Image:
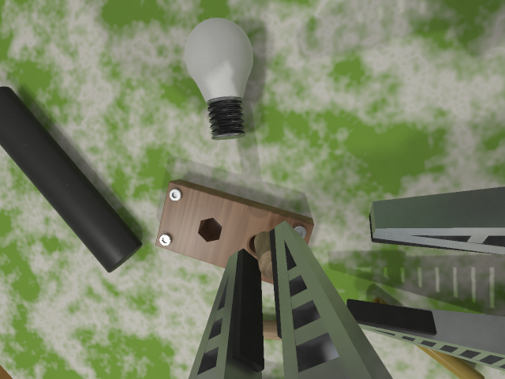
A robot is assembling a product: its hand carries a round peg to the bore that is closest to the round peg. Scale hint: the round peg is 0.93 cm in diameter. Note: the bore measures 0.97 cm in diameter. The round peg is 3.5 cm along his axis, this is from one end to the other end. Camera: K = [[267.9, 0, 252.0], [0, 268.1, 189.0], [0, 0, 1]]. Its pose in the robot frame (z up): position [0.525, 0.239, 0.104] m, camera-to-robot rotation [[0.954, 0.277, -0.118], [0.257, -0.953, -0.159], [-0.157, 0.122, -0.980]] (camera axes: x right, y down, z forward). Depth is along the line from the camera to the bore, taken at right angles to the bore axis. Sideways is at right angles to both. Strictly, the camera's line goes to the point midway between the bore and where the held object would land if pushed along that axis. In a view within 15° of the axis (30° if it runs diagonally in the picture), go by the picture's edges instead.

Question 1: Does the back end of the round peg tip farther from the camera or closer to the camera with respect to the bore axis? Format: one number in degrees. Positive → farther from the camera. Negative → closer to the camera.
-10
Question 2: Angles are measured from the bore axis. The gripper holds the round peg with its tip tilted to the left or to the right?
The tip is tilted to the left.
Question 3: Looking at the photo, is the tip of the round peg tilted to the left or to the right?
To the left.
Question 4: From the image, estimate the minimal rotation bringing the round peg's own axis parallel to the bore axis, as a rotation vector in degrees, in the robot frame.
[9, -9, 0]
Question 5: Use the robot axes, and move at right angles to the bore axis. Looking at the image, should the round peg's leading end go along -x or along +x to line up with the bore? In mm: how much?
-x, 2.7 mm
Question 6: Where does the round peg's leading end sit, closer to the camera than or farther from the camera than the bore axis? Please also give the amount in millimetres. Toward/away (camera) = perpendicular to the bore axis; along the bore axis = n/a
closer, 7.0 mm
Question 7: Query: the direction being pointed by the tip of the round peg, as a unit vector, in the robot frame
[-0.16, -0.16, -0.98]
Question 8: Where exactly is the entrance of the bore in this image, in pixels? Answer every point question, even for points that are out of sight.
[258, 245]
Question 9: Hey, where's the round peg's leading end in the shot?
[264, 241]
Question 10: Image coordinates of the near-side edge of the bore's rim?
[261, 236]
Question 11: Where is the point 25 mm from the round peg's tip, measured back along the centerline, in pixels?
[270, 256]
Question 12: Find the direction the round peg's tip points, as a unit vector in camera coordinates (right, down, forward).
[-0.04, -0.01, 1.00]
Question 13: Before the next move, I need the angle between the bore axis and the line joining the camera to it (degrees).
20°
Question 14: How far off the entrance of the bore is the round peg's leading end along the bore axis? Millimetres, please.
11.8 mm
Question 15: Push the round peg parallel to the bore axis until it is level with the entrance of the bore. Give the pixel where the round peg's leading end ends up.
[267, 234]
